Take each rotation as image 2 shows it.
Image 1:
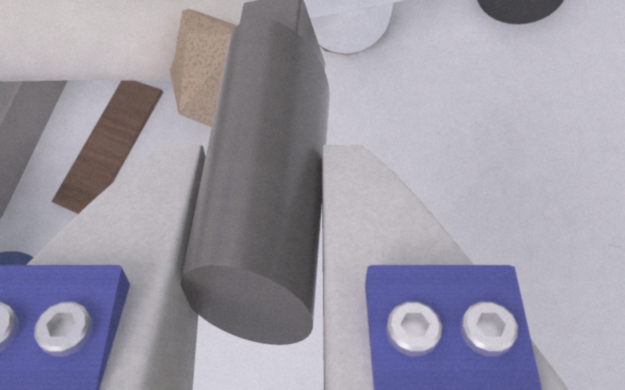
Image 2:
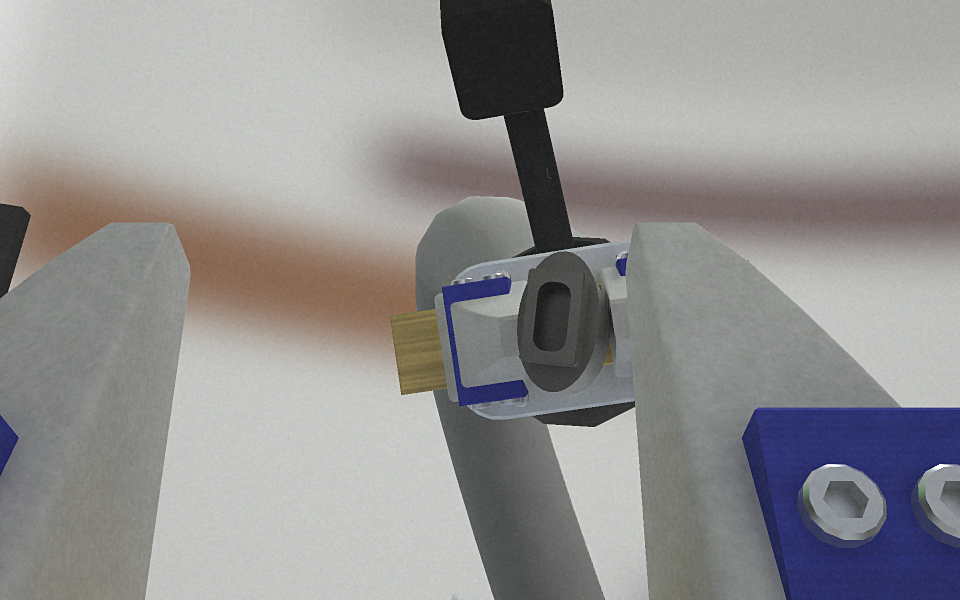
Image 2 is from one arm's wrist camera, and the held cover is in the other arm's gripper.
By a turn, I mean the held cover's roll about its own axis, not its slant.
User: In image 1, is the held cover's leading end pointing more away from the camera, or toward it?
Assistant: Away

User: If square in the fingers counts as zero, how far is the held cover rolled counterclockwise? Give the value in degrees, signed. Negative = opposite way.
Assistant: -15
